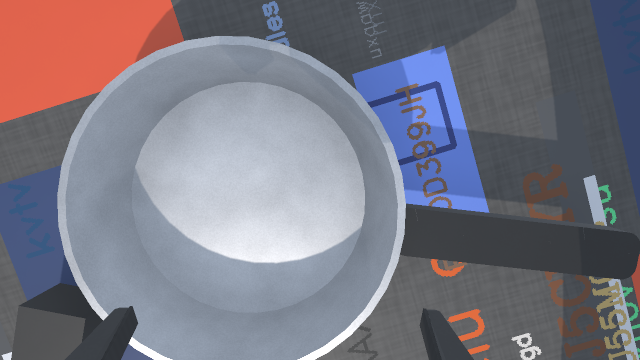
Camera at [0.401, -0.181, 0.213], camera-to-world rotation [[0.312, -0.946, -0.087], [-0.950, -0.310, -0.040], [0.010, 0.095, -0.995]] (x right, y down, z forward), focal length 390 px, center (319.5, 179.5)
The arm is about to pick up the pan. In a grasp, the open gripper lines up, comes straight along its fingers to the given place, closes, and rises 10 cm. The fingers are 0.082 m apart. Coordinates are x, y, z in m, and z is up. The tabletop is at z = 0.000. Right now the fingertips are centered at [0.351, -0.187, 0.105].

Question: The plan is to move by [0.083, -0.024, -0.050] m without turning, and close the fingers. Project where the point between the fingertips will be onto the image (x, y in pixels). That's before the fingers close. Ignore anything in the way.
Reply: [410, 88]

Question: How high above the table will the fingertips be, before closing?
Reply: 0.055 m

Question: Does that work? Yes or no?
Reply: No

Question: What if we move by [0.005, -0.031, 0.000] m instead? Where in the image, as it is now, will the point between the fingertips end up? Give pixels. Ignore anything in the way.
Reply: [386, 330]

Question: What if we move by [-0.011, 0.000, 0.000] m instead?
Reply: [267, 349]

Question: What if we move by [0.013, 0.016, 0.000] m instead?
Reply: [239, 258]

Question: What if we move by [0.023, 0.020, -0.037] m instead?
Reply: [254, 199]

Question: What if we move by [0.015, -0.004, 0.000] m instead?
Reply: [306, 272]

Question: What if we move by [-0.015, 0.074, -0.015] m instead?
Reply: [50, 269]
